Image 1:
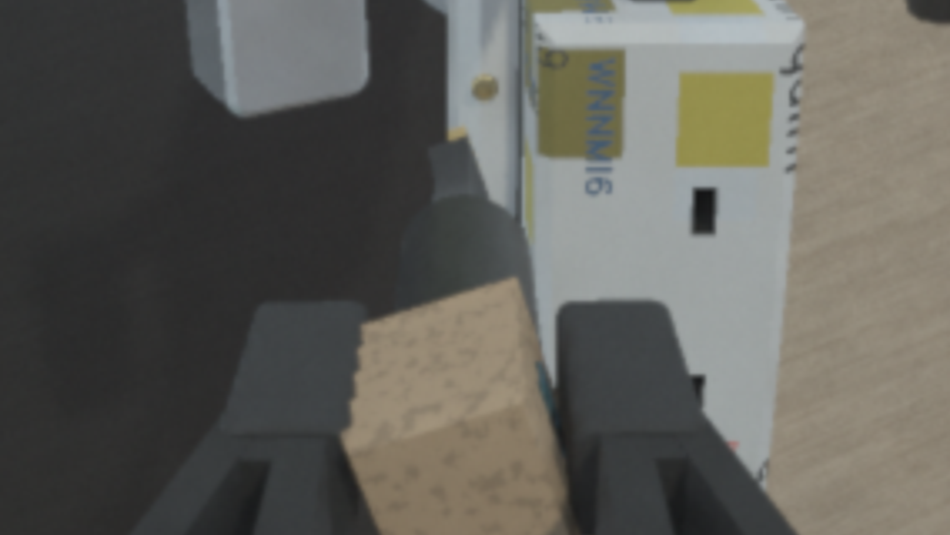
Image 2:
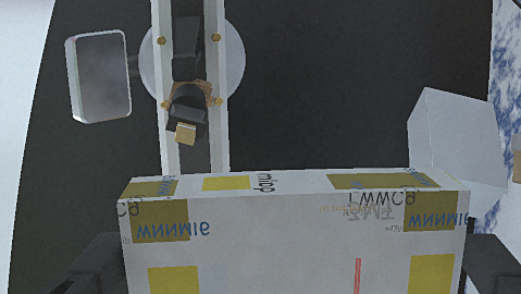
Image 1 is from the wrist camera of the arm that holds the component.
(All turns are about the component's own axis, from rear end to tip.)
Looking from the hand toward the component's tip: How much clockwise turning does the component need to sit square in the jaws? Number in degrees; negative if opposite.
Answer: 18
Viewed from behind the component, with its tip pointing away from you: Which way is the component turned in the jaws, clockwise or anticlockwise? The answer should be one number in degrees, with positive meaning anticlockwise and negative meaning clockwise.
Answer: 18
